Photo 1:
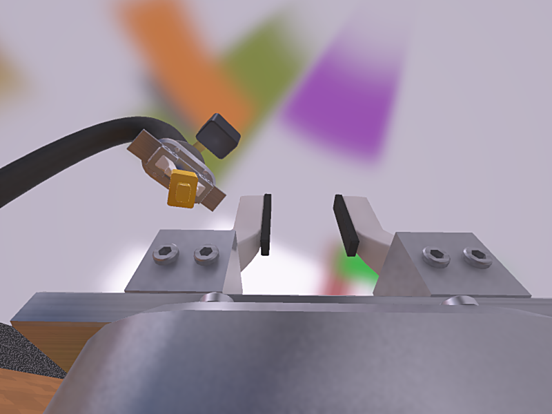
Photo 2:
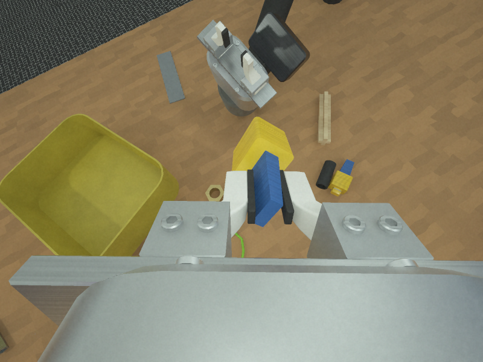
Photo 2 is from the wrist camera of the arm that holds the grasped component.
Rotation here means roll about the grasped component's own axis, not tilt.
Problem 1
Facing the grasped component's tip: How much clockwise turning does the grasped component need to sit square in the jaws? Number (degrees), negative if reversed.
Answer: 30

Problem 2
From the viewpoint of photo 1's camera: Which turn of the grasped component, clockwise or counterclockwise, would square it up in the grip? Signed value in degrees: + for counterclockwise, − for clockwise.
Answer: -30

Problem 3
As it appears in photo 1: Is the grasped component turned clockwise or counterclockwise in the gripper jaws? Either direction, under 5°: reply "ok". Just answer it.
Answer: Counterclockwise

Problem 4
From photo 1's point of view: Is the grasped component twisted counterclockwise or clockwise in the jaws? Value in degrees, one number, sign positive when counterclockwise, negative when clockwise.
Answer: 30
